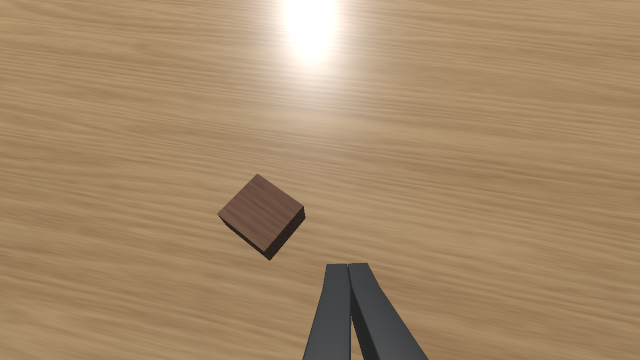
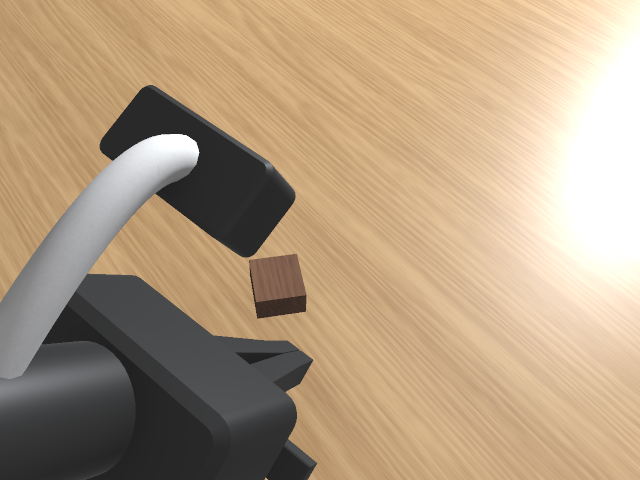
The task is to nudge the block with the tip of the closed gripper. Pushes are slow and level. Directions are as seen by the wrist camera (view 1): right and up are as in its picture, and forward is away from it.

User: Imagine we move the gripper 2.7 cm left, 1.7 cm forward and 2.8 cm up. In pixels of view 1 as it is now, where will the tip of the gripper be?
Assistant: (289, 209)

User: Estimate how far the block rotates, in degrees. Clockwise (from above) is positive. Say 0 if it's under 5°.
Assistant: -33
